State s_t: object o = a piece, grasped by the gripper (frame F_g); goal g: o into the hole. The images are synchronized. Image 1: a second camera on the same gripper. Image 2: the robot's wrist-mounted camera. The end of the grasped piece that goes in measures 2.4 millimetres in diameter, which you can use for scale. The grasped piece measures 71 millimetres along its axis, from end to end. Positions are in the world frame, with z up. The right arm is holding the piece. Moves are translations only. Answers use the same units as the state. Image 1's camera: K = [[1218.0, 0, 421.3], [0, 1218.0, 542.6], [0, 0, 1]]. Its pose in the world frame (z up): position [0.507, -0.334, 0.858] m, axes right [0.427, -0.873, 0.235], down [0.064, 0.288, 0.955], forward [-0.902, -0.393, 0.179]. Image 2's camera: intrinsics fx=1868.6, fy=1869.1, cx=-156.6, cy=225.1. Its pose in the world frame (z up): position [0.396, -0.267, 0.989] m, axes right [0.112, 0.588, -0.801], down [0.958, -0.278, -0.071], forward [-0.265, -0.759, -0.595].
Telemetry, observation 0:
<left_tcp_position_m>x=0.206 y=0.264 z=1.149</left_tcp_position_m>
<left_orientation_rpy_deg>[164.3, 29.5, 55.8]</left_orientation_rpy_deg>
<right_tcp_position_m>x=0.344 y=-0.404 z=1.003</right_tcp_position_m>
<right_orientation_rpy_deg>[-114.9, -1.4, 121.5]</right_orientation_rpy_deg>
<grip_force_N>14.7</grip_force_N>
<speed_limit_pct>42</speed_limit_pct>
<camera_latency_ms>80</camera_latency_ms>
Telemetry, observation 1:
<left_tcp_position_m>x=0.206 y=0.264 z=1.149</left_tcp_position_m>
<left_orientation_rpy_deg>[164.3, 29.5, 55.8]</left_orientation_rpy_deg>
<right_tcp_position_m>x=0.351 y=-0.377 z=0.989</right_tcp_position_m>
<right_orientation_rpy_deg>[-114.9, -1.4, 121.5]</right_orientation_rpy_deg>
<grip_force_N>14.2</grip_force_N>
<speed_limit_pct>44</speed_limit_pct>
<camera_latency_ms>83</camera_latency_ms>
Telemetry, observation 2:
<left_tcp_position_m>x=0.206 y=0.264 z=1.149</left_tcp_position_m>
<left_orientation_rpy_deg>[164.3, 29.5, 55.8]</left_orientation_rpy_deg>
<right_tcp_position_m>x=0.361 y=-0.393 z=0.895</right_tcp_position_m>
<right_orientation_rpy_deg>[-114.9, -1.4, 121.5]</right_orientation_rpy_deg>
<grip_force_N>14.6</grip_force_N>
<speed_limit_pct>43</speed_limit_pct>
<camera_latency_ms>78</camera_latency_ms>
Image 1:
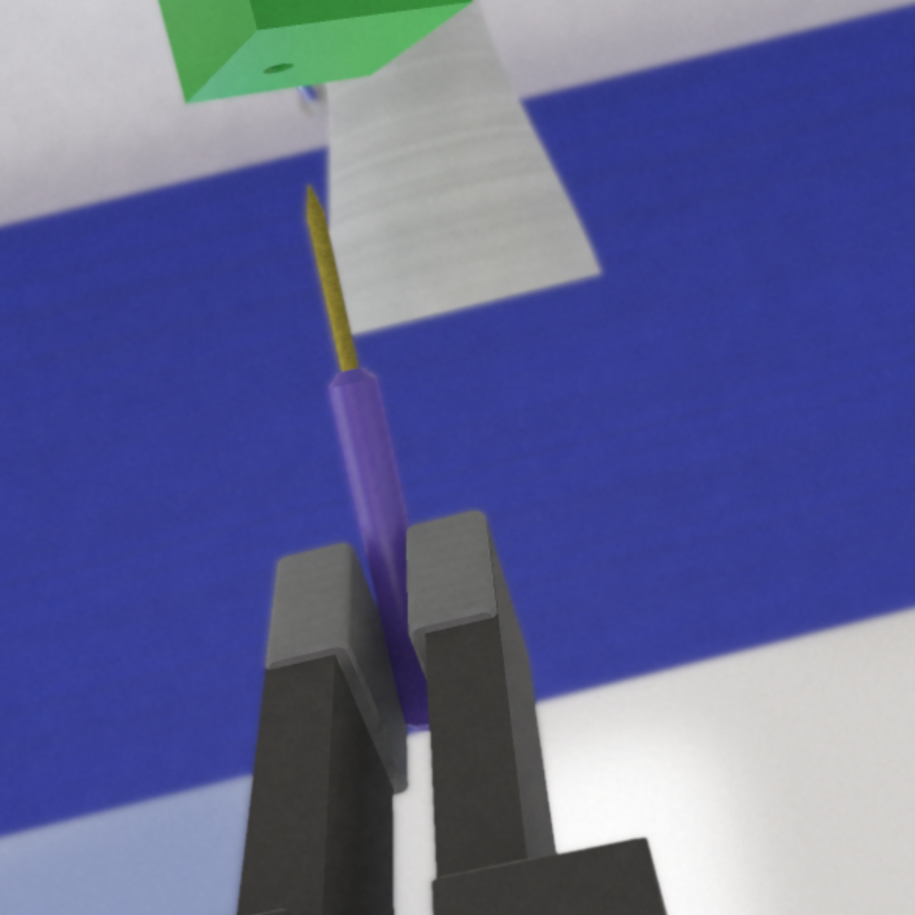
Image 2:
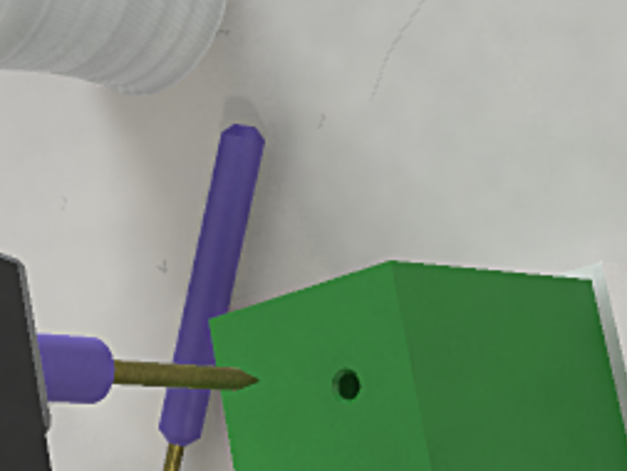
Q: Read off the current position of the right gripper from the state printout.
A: x=0.361 y=-0.393 z=0.895
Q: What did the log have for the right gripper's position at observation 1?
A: x=0.351 y=-0.377 z=0.989
